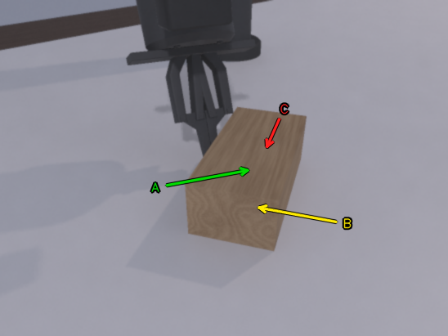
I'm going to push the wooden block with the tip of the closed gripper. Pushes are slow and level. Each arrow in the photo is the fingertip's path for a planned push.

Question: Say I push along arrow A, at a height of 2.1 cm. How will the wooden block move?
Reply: It slides, and turns counterclockwise by about 10° (seen from above).
